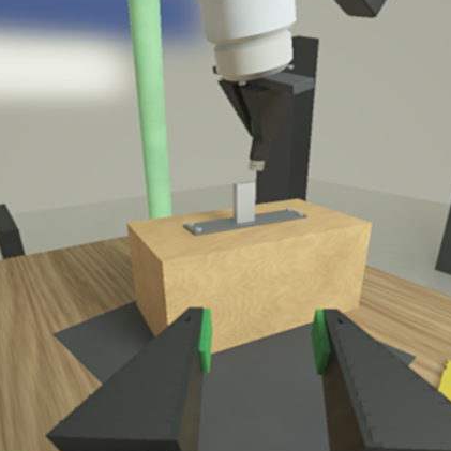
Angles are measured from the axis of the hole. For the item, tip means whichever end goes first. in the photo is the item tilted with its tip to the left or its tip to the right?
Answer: left
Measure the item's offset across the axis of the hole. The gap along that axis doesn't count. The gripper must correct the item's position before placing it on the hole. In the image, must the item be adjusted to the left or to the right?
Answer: To the left
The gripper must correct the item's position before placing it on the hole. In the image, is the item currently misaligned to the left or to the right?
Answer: To the right
